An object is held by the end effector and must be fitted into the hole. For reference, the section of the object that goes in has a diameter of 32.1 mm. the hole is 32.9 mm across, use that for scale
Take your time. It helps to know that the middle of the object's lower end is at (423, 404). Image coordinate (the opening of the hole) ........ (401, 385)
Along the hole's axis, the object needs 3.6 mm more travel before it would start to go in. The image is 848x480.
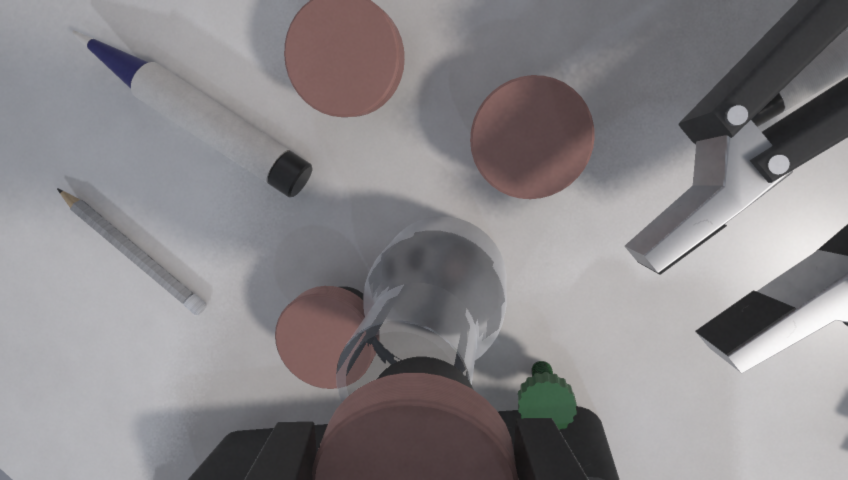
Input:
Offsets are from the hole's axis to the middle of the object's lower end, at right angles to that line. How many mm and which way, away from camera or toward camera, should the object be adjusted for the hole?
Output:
1 mm toward the camera.

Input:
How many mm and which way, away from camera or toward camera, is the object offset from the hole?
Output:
1 mm away from the camera.

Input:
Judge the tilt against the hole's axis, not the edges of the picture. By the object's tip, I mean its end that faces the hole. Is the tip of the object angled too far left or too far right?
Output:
Too far left

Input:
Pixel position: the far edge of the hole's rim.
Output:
(386, 432)

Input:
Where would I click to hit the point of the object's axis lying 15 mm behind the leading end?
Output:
(419, 439)

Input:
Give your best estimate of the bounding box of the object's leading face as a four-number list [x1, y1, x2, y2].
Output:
[370, 356, 476, 450]

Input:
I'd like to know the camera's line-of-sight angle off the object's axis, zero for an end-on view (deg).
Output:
34°

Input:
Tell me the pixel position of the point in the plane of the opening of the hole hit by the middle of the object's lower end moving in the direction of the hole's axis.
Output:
(425, 397)

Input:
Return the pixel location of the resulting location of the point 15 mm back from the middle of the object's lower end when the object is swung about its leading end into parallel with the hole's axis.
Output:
(413, 437)
